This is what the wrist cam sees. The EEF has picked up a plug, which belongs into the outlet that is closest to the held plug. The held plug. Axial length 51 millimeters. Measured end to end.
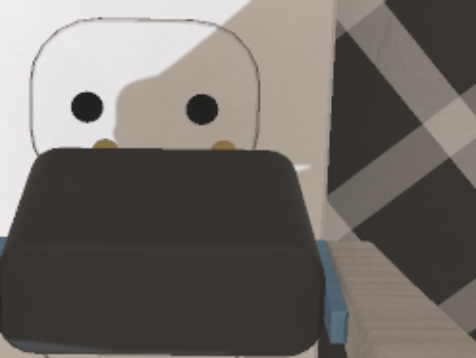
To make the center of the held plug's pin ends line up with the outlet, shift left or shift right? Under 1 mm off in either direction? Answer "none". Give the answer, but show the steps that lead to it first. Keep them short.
Tip at (164, 151), outlet at (144, 108)
Gap along the axis ≈ 6.2 mm
Pushed straight in, it lands at (164, 138)
Its miss has a component of 21.3 px right
Scale that way ≈ 6.02 px/mm
Offset = 21.3 / 6.02 = 3.5 mm
Final answer: Left

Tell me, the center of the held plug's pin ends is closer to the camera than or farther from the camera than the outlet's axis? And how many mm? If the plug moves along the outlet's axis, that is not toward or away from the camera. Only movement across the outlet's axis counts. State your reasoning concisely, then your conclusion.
Tip at (164, 151), outlet at (144, 108)
Gap along the axis ≈ 6.2 mm
Pushed straight in, it lands at (164, 138)
Its miss has a component of 28.8 px farther from the camera
Scale that way ≈ 5.72 px/mm
Offset = 28.8 / 5.72 = 5.0 mm
Final answer: Farther, 5.0 mm

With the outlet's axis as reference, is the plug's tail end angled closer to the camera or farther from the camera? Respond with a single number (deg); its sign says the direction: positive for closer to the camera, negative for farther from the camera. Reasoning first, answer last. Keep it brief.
If it were straight, the plug would be seen about 20° from end-on
It's seen about 20° from end-on
Its tail end leans 20 - 20 = 0°
Final answer: 0

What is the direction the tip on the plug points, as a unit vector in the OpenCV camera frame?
[0.01, -0.22, 0.97]

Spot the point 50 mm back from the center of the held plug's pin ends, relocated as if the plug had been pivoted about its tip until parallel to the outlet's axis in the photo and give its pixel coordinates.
(162, 300)
